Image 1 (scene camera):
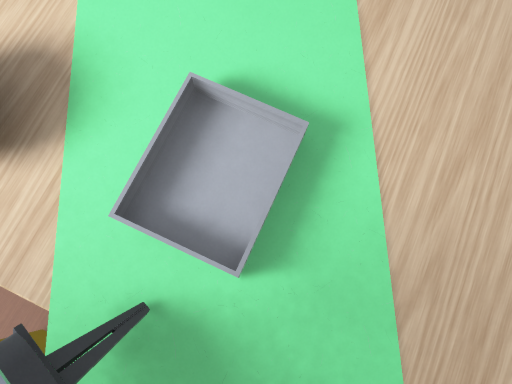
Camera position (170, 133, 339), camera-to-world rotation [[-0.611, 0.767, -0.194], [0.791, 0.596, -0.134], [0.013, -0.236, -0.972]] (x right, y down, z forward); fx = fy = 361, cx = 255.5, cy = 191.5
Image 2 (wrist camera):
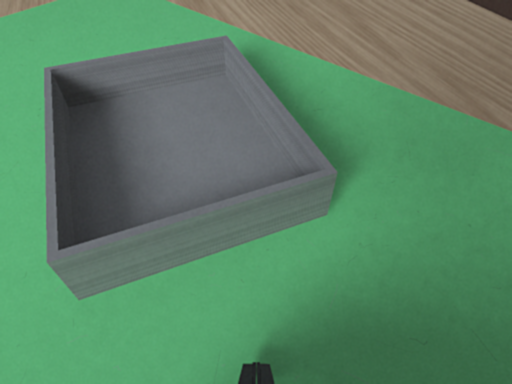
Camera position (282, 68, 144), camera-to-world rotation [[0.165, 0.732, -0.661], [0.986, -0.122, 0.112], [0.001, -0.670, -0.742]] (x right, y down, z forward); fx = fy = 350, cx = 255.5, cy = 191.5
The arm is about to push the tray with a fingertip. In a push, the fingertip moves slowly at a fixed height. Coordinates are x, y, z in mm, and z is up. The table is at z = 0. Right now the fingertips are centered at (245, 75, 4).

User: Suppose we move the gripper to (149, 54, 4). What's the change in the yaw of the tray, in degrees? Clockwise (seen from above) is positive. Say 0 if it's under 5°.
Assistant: 0

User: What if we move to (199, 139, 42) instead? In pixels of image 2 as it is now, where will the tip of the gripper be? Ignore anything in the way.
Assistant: (397, 189)
